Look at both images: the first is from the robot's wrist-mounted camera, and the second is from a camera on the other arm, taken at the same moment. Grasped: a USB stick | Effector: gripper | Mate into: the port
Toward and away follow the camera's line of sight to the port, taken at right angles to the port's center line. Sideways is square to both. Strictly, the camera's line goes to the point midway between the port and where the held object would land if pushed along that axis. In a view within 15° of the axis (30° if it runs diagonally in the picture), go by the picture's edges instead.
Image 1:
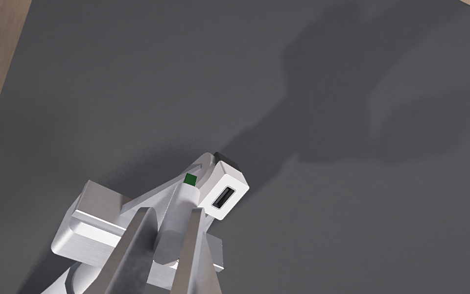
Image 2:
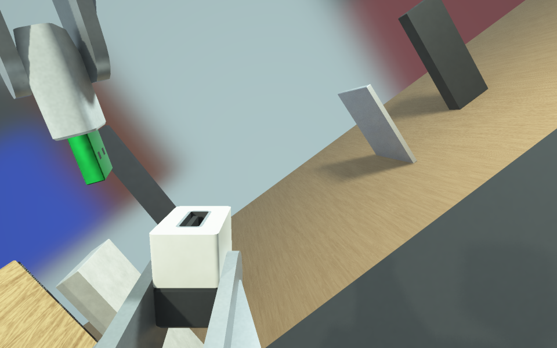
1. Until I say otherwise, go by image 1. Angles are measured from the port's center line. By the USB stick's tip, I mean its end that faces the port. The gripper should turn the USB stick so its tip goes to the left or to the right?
So the tip goes to the left.
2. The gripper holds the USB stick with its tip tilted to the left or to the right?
The tip is tilted to the right.
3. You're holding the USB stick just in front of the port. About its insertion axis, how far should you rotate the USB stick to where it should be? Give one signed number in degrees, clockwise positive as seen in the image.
+16°
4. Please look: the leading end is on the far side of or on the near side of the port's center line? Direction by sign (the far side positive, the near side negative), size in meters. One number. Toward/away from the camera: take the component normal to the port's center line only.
-0.0199
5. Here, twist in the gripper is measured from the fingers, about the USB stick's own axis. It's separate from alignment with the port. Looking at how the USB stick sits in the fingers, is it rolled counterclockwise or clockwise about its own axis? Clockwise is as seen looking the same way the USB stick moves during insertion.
Clockwise
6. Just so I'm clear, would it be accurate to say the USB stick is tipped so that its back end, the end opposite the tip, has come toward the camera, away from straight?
Yes
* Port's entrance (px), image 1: [223, 197]
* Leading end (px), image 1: [187, 185]
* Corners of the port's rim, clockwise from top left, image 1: [227, 186], [235, 190], [219, 208], [211, 204]
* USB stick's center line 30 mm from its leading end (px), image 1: [173, 236]
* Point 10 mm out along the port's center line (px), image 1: [227, 210]
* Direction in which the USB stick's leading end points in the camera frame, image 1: [0.01, -0.43, 0.90]
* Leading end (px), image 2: [100, 176]
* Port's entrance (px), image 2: [194, 218]
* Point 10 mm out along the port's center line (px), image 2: [193, 180]
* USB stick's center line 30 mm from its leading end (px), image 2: [52, 55]
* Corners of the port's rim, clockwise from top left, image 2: [191, 211], [209, 211], [199, 226], [178, 226]
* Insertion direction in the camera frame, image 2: [0.00, 0.98, 0.19]
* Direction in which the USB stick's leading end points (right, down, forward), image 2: [0.21, 0.92, 0.32]
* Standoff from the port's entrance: 0.0107 m
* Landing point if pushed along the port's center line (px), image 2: [104, 216]
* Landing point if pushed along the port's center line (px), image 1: [184, 172]
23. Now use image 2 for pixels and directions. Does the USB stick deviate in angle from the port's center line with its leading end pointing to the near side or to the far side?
Far side
